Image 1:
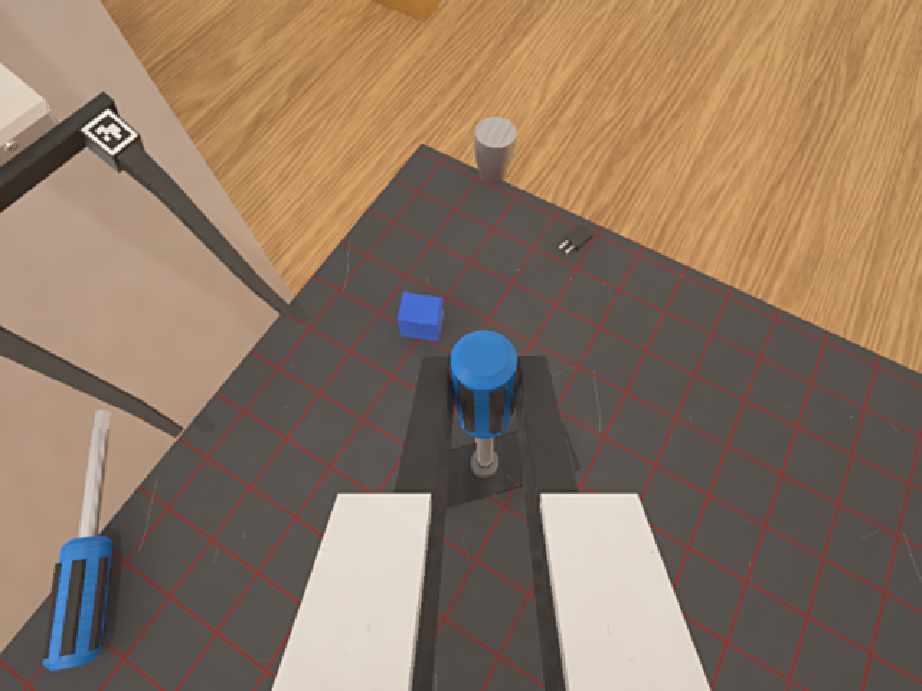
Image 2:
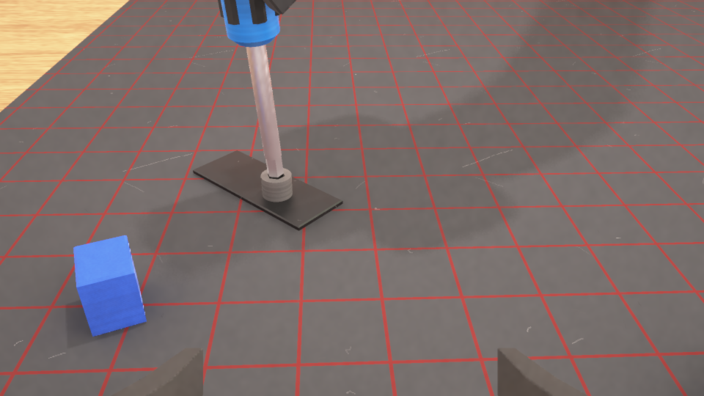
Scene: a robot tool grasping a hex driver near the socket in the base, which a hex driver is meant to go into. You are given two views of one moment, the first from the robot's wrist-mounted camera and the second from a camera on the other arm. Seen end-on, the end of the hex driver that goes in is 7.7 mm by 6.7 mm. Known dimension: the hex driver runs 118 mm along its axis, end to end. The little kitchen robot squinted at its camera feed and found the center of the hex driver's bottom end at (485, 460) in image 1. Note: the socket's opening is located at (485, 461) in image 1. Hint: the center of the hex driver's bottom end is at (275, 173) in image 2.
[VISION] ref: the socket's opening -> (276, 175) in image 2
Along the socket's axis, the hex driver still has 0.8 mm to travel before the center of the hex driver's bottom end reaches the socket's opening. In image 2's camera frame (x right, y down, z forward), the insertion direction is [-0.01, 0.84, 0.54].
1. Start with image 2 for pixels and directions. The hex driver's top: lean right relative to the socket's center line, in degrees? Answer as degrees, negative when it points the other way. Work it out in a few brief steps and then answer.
Tip at (275, 173)
50 mm back along its center line: (260, 73)
If it were straight, that would be at (268, 68)
The difference has a component of 8.5 px left
At about 2.47 px/mm, that's 8.5 / 2.47 = 3.4 mm
Its top leans asin(3.4 / 50) = 4° that way, so its tip points right
Final answer: -4

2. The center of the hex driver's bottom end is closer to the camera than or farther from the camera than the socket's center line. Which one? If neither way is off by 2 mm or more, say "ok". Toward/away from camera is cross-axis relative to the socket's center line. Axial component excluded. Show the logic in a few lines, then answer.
Tip at (275, 173), socket at (276, 175)
Gap along the axis ≈ 0.8 mm
Pushed straight in, it lands at (275, 175)
Its miss has a component of 0.1 px closer to the camera
Scale that way ≈ 1.09 px/mm
Offset = 0.1 / 1.09 = 0.1 mm
Final answer: ok

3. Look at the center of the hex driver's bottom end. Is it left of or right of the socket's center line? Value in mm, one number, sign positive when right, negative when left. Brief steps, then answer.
Tip at (275, 173), socket at (276, 175)
Gap along the axis ≈ 0.8 mm
Pushed straight in, it lands at (275, 175)
Its miss has a component of 0.3 px left
Scale that way ≈ 2.19 px/mm
Offset = 0.3 / 2.19 = 0.1 mm
Final answer: -0.1

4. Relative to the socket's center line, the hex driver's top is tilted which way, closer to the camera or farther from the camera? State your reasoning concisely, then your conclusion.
Tip at (275, 173)
50 mm back along its center line: (260, 73)
If it were straight, that would be at (268, 68)
The difference has a component of 3.8 px closer to the camera
At about 0.85 px/mm, that's 3.8 / 0.85 = 4.5 mm
Its top leans asin(4.5 / 50) = 5° that way, so its tip points farther from the camera
Final answer: closer

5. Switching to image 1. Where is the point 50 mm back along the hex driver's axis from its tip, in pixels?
(484, 428)

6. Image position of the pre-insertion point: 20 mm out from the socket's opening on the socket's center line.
(487, 453)

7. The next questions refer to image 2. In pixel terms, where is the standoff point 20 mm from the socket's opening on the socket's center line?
(273, 135)

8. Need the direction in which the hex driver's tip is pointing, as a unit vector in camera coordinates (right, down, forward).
[0.04, 0.79, 0.62]

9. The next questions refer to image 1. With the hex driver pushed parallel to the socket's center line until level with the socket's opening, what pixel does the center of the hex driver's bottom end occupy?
(485, 460)
